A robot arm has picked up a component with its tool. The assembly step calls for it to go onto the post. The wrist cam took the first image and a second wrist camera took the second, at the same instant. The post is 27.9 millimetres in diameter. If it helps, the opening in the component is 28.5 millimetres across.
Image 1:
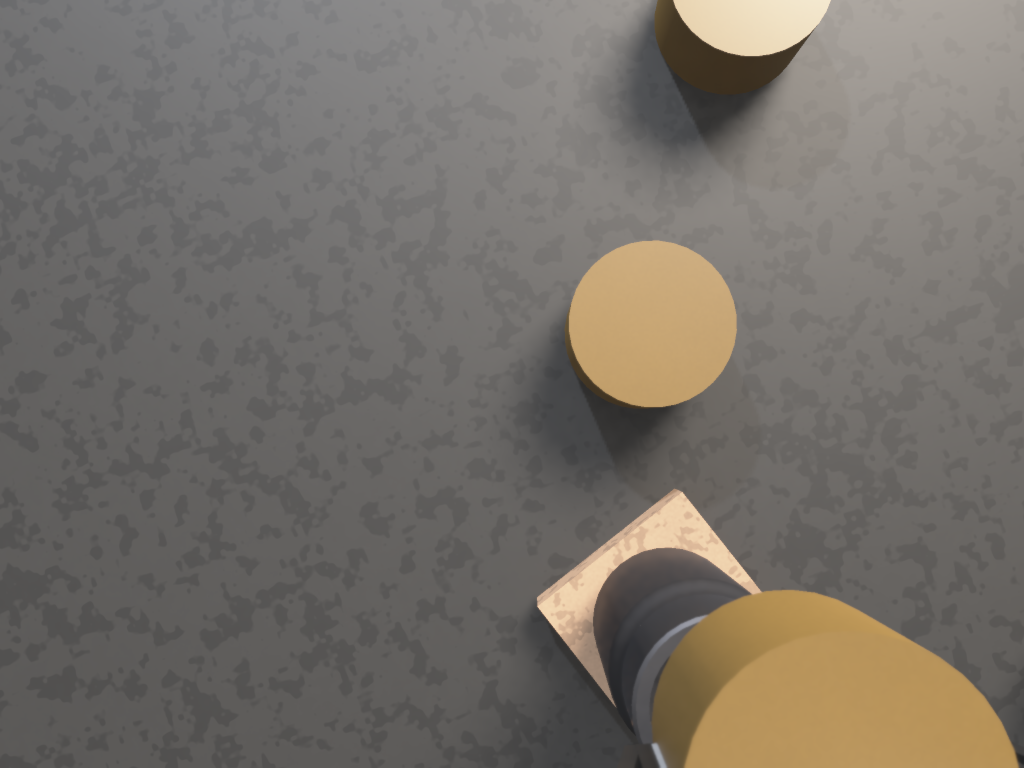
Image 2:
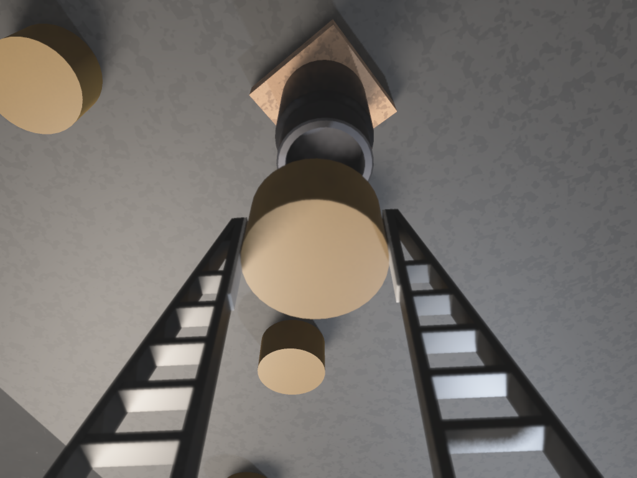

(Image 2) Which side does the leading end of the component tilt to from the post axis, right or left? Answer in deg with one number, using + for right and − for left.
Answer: 0
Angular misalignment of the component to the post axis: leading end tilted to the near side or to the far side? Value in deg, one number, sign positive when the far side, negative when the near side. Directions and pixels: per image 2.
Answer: 0
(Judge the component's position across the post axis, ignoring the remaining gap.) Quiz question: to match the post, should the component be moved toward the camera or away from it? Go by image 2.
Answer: Toward it
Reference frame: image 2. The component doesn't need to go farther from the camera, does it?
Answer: No, it doesn't.
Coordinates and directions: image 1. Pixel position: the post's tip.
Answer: (727, 709)
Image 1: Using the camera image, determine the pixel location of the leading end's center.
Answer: (787, 726)
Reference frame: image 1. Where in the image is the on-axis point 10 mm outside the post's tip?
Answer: (745, 735)
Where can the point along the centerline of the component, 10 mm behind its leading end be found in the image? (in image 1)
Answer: (816, 760)
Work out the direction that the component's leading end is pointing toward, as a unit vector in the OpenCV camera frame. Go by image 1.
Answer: [0.02, 0.04, 1.00]
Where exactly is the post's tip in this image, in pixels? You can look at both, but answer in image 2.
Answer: (325, 165)
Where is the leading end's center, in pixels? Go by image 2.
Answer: (315, 217)
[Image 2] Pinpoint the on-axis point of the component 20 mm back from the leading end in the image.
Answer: (315, 263)
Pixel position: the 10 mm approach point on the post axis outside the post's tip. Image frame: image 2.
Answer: (325, 181)
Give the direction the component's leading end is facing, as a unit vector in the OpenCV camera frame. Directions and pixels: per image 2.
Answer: [0.00, -0.56, 0.83]
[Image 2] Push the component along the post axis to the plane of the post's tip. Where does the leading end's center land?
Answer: (315, 180)
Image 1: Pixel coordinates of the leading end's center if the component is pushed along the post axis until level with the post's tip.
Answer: (744, 675)
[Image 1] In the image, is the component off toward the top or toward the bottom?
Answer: Top
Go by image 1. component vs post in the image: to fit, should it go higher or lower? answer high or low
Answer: low
